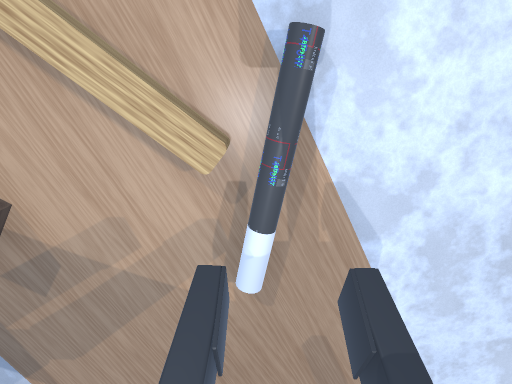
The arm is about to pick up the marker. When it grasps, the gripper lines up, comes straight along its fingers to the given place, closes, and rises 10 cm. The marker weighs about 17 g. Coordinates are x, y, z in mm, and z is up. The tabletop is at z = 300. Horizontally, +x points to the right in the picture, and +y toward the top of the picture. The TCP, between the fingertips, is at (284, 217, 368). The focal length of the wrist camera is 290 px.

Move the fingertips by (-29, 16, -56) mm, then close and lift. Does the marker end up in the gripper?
No.
